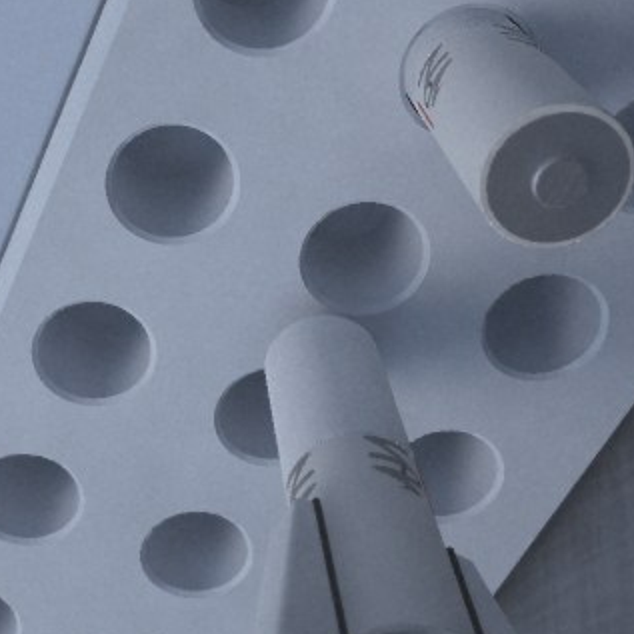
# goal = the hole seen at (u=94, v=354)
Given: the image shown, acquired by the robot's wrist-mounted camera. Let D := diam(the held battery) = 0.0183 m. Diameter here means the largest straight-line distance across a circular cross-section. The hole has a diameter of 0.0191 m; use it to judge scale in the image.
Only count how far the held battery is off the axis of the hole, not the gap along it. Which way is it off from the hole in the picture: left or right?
Right
